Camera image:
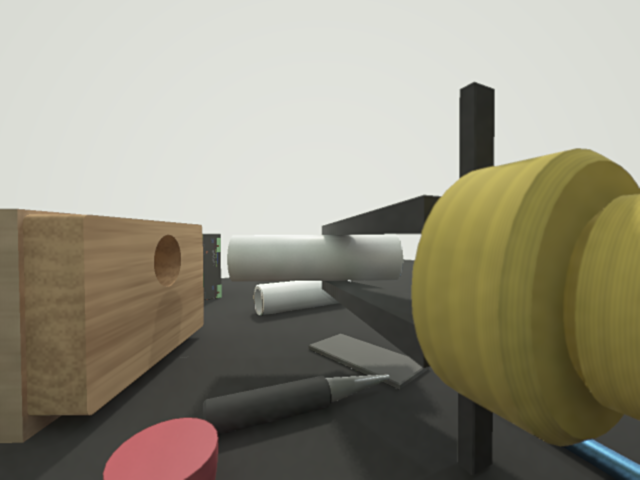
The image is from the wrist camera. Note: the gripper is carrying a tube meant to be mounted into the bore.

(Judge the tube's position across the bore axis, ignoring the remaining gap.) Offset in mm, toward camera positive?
-10.5 mm
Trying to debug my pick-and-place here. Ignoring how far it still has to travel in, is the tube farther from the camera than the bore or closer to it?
Farther
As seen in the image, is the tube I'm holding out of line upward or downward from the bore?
upward
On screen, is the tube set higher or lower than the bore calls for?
higher
